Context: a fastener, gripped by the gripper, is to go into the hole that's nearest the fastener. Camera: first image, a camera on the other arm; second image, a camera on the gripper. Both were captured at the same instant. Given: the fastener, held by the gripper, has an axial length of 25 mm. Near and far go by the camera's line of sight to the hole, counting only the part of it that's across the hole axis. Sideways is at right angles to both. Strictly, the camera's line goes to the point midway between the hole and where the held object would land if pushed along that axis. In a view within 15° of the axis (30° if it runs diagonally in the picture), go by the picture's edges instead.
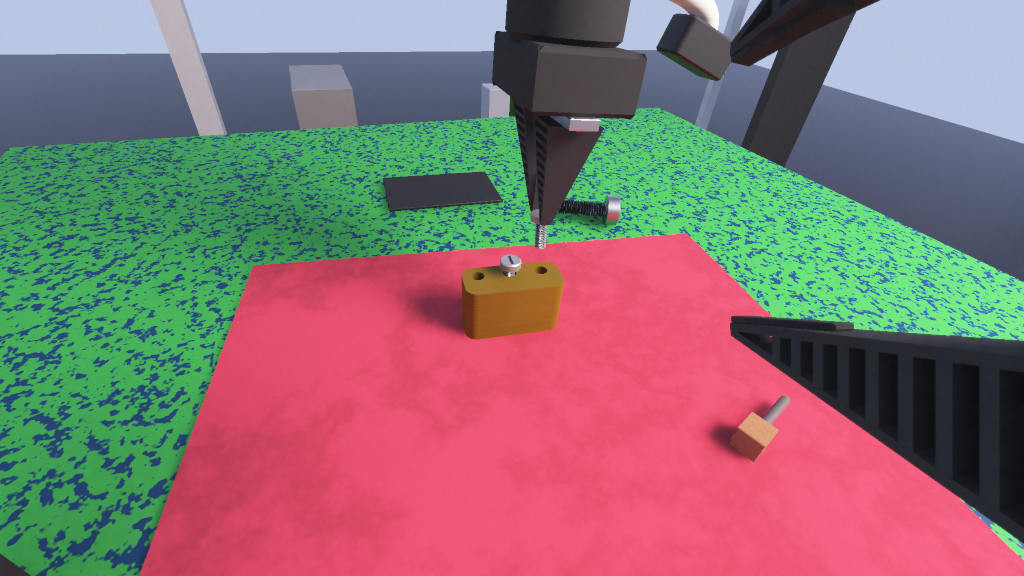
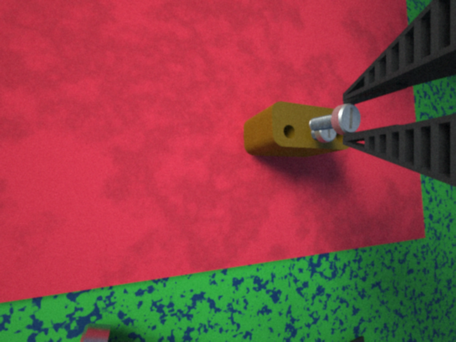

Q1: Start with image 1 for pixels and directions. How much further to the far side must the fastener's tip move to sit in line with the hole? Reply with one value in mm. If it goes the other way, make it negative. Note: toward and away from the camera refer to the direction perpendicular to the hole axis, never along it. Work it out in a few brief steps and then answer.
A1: Image 1: tip at [539, 246], hole at [540, 270]
Image 2: tip at [314, 124], hole at [289, 131]
Let g be the gap along the axis, d the offset away from image 1's camera, and s the offset to the right in image 1
s ≈ -2.7 mm
In image 1 it looks 16.0 mm out along the axis: 0.82 g + 0.58 d = 16.0
In image 2 it looks 14.7 mm out along the axis: 0.64 g - 0.51 d - 0.57 s = 14.7
Solving: g = 20.0 mm, d = -0.7 mm
Final answer: 0.7
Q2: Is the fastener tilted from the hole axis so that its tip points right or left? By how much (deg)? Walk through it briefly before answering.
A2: Tip at [539, 246]
10 mm back along its center line: [540, 233]
If it were straight, that would be at [541, 234]
The difference has a component of 0.8 px left
At about 1.46 px/mm, that's 0.8 / 1.46 = 0.5 mm
Its rear end leans asin(0.5 / 10) = 3° that way, so its tip points right
Final answer: Right, 3°
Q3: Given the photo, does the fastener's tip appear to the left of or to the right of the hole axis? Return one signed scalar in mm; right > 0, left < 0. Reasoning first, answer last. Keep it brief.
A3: Tip at [539, 246], hole at [540, 270]
Gap along the axis ≈ 20.1 mm
Pushed straight in, it lands at [537, 270]
Its miss has a component of 3.7 px left
Scale that way ≈ 1.37 px/mm
Offset = 3.7 / 1.37 = 2.7 mm
Final answer: -2.7
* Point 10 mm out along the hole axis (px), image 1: [542, 258]
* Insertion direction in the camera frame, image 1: [-0.07, 0.79, 0.61]
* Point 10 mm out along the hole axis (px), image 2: [299, 128]
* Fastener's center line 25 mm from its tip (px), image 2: [350, 118]
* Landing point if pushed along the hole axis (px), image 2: [292, 132]
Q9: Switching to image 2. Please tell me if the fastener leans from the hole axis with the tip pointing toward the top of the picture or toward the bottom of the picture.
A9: Up
